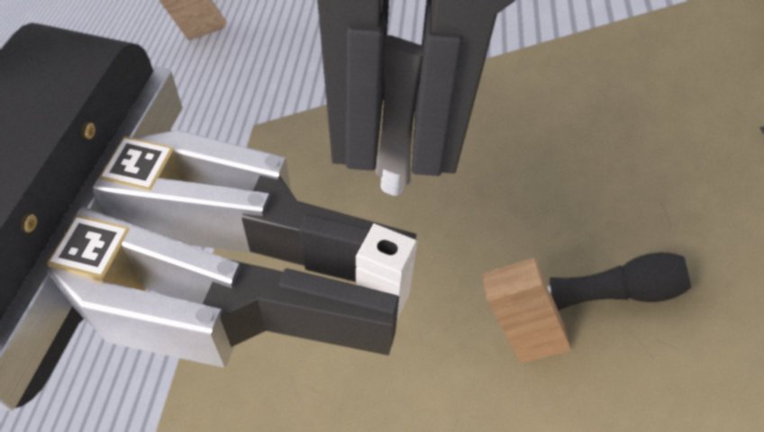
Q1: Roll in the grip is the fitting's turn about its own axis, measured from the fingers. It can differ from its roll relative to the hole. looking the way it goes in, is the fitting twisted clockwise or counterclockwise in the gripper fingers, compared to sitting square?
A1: clockwise

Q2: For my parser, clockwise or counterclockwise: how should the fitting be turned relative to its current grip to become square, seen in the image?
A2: counterclockwise

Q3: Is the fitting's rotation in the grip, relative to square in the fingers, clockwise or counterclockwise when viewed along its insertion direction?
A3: Clockwise
